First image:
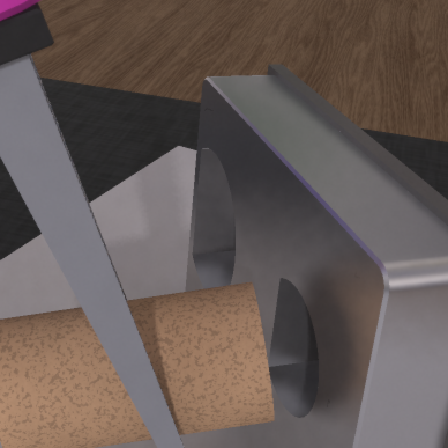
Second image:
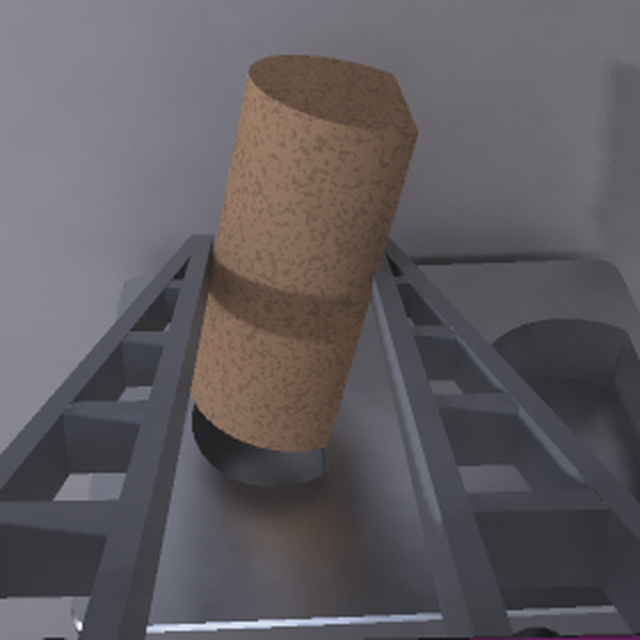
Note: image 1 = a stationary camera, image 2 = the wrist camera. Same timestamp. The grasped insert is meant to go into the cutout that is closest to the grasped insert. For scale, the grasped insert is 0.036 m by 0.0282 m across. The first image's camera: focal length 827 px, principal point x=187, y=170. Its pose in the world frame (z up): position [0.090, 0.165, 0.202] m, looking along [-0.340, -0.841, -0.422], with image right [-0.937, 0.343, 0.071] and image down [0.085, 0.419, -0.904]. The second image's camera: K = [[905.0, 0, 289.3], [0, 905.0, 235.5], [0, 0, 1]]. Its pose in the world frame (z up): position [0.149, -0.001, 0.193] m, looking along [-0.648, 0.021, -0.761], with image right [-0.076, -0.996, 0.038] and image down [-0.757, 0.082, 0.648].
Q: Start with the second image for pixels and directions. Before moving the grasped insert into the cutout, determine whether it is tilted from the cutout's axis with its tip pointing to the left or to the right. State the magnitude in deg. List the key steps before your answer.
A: Tip at x=275, y=391
50 mm back along its center line: x=327, y=178
If it were straight, that would be at x=268, y=204
The difference has a component of 62.3 px to the right
At about 5.59 px/mm, that's 62.3 / 5.59 = 11.1 mm
Its back end leans asin(11.1 / 50) = 13° that way, so its tip points to the left
Answer: 13 degrees left

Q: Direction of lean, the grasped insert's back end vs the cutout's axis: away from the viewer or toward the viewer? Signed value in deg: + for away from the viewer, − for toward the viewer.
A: 12
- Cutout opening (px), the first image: x=288, y=346
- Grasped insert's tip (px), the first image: x=262, y=350
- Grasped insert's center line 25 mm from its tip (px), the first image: x=167, y=364
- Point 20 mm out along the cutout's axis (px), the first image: x=217, y=356
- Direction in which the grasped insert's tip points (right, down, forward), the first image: [0.99, -0.15, 0.00]
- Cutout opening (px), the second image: x=275, y=414
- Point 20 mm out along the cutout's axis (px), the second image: x=273, y=351
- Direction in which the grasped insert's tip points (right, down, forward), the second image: [-0.20, 0.87, 0.46]
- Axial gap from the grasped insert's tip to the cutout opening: 7.5 mm
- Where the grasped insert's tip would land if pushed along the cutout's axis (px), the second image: x=275, y=414
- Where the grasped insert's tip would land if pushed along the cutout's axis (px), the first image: x=288, y=346
